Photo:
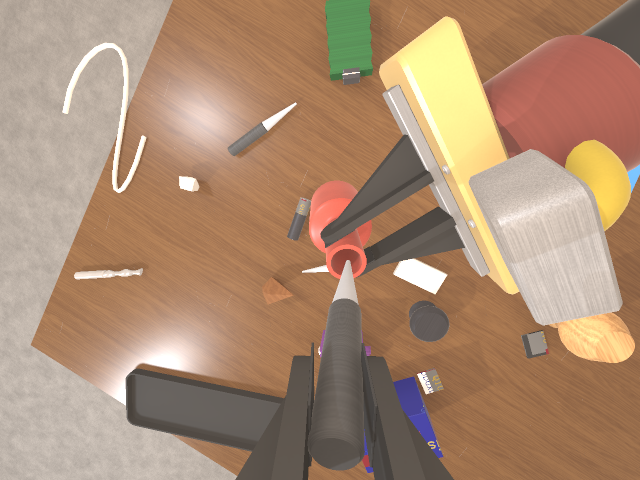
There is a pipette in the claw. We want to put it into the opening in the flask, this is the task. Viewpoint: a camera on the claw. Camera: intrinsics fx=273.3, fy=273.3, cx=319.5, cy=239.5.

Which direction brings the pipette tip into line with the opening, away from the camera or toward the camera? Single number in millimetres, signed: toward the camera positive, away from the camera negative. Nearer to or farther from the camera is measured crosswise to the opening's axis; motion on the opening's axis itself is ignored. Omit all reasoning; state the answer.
-6.3
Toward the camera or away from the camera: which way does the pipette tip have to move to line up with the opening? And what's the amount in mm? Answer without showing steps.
6.3 mm away
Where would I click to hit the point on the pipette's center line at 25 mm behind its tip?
(346, 286)
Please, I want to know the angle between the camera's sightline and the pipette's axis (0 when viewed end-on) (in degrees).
25
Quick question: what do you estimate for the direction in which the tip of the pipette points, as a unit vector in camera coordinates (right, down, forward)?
[0.12, -0.35, 0.93]
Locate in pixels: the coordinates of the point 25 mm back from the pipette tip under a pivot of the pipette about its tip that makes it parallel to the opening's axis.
(353, 290)
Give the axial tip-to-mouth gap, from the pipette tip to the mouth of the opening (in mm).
10.2
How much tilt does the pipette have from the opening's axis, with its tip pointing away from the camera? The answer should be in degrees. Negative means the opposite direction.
6
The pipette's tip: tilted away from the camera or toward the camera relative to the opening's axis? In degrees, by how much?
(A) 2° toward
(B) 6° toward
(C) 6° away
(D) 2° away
C
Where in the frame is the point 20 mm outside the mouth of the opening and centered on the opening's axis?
(350, 282)
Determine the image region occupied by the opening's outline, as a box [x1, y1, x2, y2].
[330, 248, 362, 276]
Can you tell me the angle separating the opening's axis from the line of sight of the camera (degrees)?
30
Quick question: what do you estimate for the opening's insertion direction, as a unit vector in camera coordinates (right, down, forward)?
[0.00, -0.42, 0.91]
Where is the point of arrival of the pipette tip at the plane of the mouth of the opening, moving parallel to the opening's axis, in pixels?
(346, 252)
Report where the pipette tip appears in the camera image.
(348, 261)
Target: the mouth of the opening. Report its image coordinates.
(346, 262)
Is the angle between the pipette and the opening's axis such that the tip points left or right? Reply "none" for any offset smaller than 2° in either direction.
right
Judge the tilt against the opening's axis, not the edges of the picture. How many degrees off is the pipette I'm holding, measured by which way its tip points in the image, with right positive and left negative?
6°
